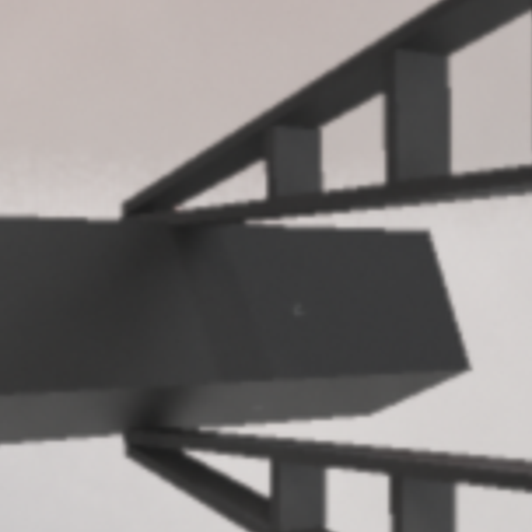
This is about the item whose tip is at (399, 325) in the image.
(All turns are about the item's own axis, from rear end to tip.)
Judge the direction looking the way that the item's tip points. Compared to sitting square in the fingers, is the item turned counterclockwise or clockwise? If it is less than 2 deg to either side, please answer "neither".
counterclockwise
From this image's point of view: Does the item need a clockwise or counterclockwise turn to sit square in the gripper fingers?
clockwise
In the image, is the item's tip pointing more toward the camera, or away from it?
away
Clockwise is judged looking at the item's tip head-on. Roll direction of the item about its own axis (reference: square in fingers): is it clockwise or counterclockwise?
clockwise
